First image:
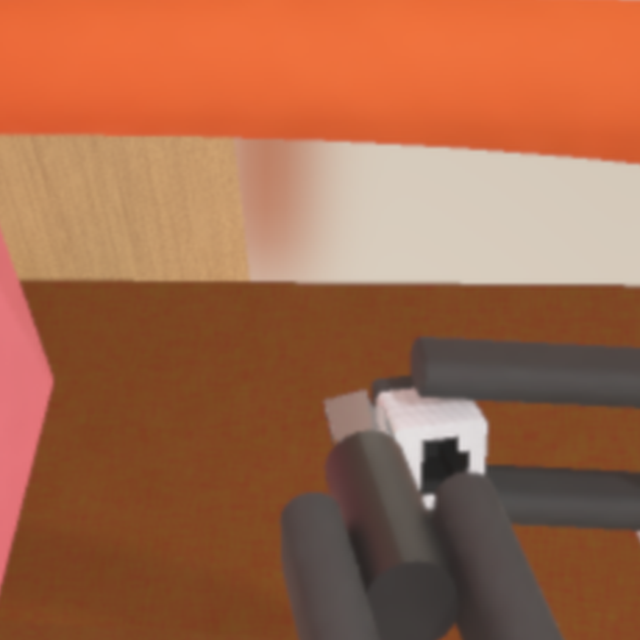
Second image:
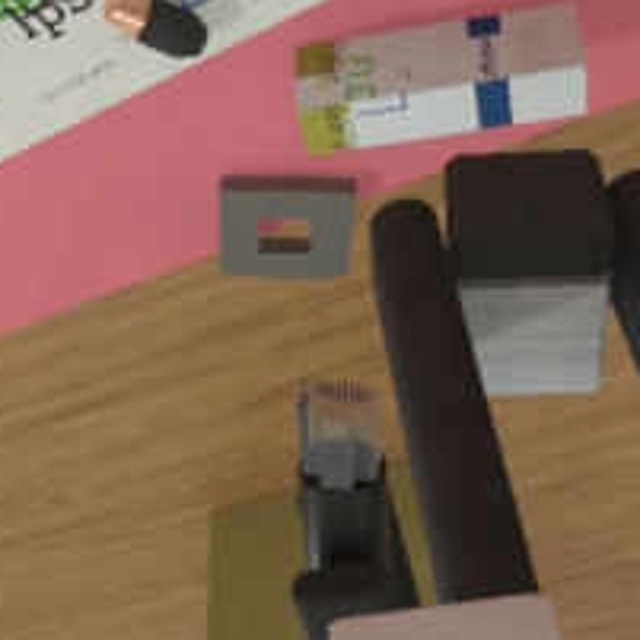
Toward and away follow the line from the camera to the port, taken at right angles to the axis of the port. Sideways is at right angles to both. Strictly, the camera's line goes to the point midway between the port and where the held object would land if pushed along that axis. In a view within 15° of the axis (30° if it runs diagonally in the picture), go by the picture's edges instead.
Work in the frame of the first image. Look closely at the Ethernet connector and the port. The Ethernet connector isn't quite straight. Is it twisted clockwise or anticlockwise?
anticlockwise

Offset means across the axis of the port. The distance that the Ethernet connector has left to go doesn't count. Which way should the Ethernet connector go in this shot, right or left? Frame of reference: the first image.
It should go right.

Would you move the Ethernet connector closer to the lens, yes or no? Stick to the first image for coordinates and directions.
No

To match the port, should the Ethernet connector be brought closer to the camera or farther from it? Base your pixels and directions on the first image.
Farther

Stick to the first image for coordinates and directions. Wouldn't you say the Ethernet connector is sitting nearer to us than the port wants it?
Yes

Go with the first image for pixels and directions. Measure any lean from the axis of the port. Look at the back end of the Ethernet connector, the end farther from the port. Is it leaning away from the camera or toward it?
Toward it

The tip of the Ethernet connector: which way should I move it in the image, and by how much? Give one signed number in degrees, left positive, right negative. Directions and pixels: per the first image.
2°

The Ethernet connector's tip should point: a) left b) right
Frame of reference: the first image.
a
